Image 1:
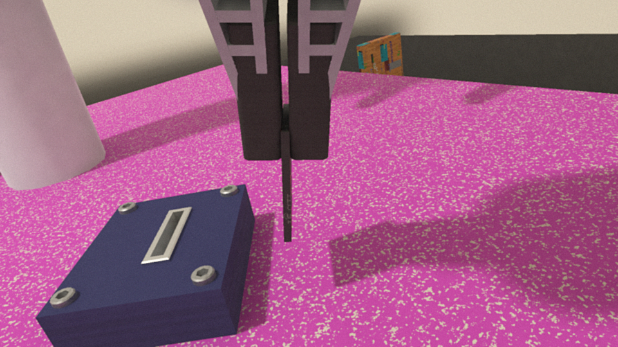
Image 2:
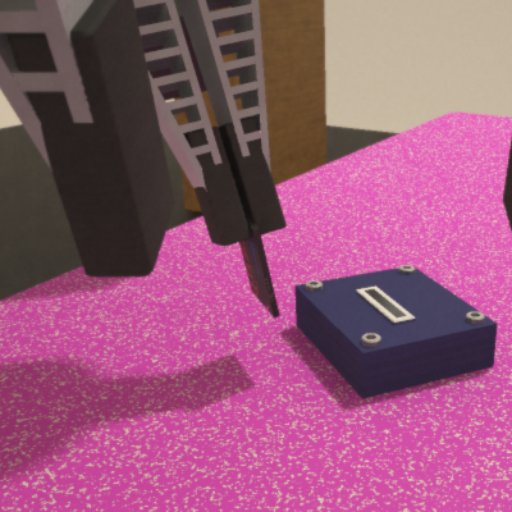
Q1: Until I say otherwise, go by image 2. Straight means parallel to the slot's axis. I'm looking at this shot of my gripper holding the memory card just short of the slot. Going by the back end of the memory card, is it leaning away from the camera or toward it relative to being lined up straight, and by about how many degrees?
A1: Toward the camera, 4°

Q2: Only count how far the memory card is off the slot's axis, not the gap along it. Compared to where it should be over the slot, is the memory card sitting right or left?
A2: left

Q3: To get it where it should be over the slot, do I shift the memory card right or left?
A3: right

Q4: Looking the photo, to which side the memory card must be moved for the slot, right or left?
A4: Right

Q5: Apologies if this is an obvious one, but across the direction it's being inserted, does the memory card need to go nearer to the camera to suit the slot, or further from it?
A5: further

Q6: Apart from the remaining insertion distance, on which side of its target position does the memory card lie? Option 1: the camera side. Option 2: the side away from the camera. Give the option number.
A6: 1

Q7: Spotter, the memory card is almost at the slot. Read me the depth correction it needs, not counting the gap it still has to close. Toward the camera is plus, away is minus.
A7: -6.4 mm

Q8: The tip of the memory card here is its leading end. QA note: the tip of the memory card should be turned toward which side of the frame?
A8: Left

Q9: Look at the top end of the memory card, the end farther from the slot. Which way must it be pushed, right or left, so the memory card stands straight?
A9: Right

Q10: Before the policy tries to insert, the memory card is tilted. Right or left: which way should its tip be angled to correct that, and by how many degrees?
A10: Left, 9 degrees
